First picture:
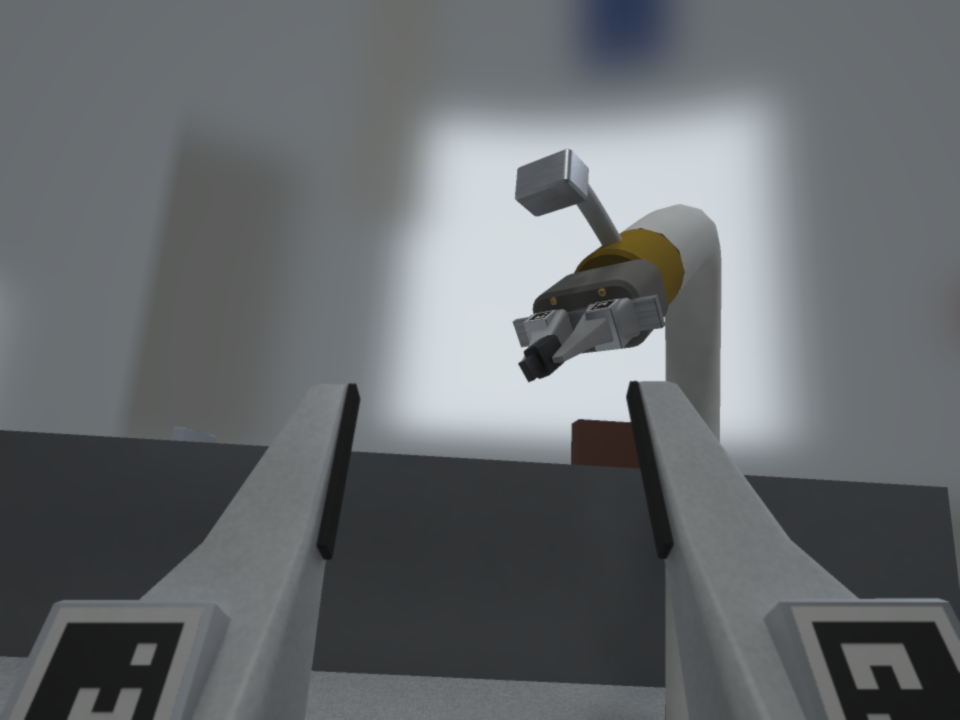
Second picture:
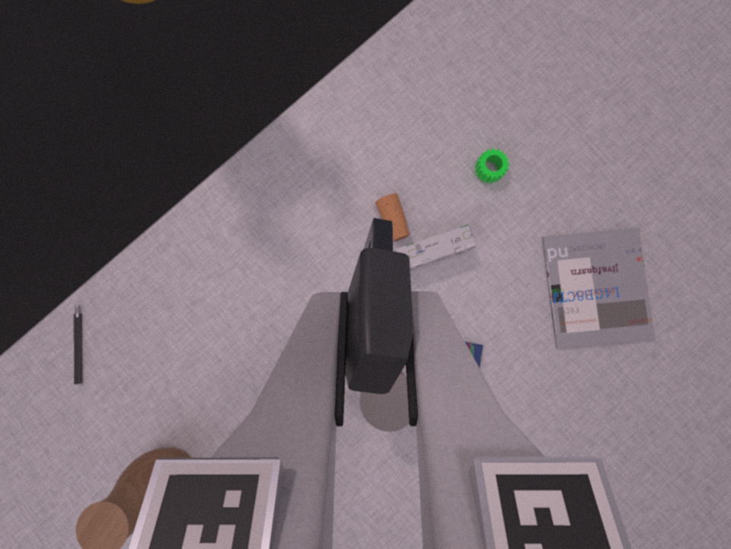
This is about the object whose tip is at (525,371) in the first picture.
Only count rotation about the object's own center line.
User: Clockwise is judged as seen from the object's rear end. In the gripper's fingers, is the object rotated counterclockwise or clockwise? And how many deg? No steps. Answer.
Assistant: 14° clockwise
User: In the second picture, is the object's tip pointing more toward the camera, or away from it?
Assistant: away
